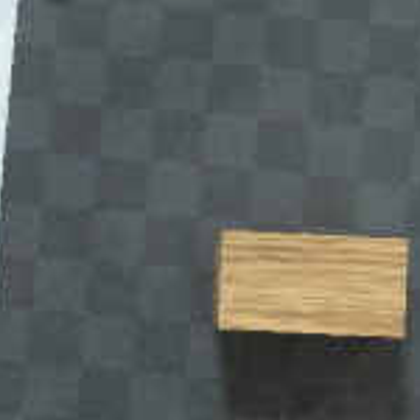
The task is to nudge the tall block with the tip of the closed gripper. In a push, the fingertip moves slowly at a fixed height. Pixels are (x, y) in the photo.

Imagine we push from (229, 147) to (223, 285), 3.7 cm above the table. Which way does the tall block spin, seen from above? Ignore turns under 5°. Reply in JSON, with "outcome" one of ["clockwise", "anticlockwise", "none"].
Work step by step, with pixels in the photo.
In the photo, it goes mostly down.
The center of mass is at (305, 282).
The push's line passes left of the center of mass.
Pushing down, left of the center of mass, turns it counterclockwise.
Answer: {"outcome": "anticlockwise"}
